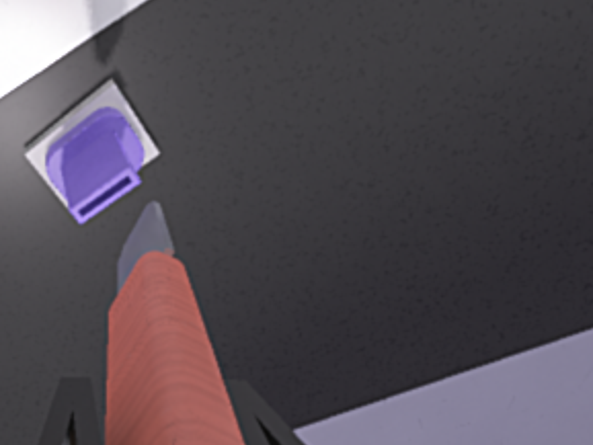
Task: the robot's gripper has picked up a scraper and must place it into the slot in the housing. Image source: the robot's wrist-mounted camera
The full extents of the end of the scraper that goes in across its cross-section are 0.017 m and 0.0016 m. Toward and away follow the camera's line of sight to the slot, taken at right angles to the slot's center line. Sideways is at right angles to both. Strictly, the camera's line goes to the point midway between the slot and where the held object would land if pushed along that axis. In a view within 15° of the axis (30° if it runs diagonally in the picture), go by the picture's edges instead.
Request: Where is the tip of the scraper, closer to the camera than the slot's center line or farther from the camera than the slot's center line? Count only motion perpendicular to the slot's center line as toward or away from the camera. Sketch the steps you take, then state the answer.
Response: Tip at (136, 225), slot at (104, 196)
Gap along the axis ≈ 29.7 mm
Pushed straight in, it lands at (118, 178)
Its miss has a component of 11.2 px closer to the camera
Scale that way ≈ 3.06 px/mm
Offset = 11.2 / 3.06 = 3.7 mm
So: closer

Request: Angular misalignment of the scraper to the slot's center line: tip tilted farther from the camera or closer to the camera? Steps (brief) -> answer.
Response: Tip at (136, 225)
50 mm back along its center line: (146, 301)
If it were straight, that would be at (188, 354)
The difference has a component of 57.0 px closer to the camera
At about 4.28 px/mm, that's 57.0 / 4.28 = 13.3 mm
Its back end leans asin(13.3 / 50) = 15° that way, so its tip points farther from the camera
So: farther

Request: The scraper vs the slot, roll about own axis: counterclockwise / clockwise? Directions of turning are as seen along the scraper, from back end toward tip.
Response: counterclockwise

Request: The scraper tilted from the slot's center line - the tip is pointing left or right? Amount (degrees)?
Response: right, 4 degrees
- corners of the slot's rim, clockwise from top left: (76, 211), (127, 174), (132, 182), (82, 217)
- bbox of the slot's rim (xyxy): [76, 174, 132, 217]
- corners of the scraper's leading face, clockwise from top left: (146, 205), (149, 206), (127, 245), (124, 244)
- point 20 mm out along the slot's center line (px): (114, 227)
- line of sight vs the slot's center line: 26 degrees
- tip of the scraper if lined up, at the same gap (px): (120, 245)
